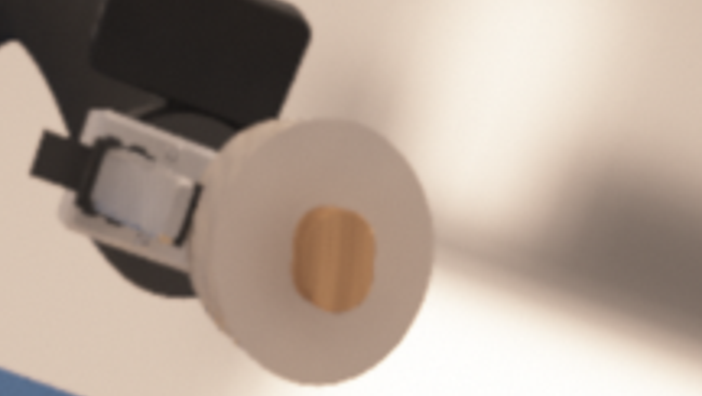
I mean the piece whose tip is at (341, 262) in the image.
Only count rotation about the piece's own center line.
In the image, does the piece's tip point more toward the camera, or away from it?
Toward

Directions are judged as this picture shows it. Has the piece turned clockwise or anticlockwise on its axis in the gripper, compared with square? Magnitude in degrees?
Anticlockwise, 18°
